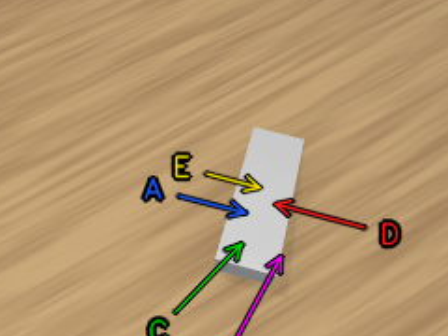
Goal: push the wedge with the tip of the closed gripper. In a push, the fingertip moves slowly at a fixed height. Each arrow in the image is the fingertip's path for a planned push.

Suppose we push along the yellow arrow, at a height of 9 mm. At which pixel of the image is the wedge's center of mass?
[258, 217]

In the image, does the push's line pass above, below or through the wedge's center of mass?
Above it

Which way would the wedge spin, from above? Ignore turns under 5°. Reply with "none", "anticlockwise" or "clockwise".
clockwise
